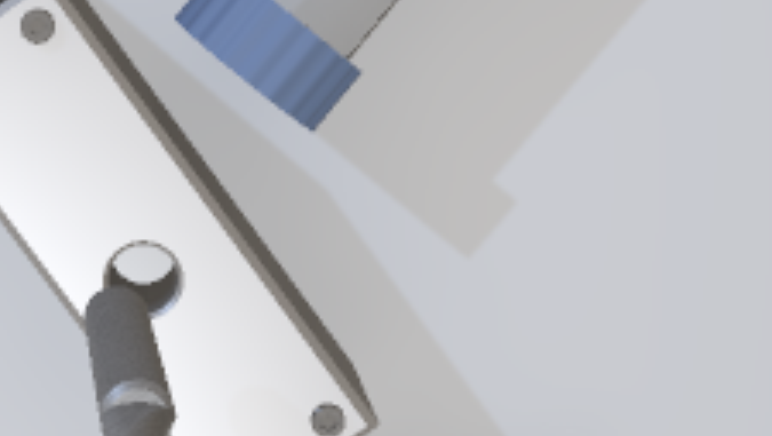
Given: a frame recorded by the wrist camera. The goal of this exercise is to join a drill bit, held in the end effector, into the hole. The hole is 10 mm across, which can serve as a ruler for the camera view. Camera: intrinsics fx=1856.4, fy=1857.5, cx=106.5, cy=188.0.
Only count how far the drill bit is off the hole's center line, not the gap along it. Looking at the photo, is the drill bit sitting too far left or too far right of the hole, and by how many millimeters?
Too far left, 4 mm
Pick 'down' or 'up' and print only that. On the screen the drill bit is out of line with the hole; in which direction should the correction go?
up
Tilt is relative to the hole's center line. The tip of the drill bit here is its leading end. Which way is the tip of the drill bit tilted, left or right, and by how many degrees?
Left, 5 degrees
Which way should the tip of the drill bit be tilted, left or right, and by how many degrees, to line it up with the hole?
Right, 5 degrees
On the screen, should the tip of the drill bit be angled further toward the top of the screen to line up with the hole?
No
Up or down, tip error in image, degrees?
Up 4°
